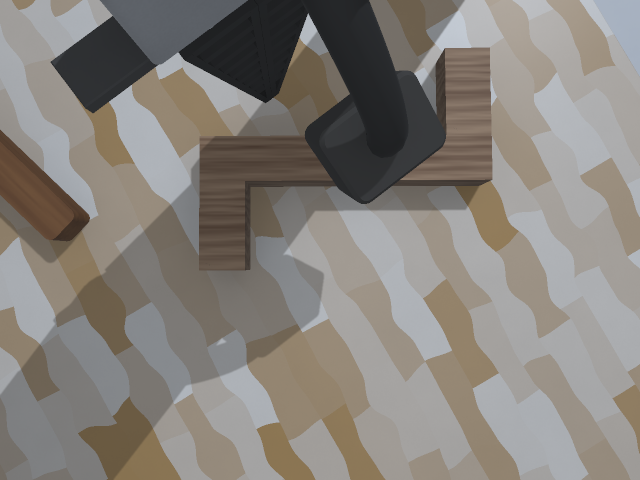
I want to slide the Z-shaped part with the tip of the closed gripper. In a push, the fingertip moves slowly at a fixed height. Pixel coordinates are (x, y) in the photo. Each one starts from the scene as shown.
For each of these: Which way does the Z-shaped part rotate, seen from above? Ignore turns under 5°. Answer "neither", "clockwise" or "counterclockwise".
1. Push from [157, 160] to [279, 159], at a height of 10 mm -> neither
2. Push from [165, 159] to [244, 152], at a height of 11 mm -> neither
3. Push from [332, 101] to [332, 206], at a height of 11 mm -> counterclockwise
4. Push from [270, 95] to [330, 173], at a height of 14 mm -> counterclockwise
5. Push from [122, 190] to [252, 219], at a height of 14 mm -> counterclockwise
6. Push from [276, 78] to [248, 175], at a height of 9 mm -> counterclockwise
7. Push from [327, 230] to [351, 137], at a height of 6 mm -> neither
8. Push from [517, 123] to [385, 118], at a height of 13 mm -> counterclockwise
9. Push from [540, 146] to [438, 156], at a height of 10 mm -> neither
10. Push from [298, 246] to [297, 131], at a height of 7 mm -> clockwise
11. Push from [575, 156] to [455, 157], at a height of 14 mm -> neither
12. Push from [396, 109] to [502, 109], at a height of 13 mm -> clockwise
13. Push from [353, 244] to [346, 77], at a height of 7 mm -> counterclockwise
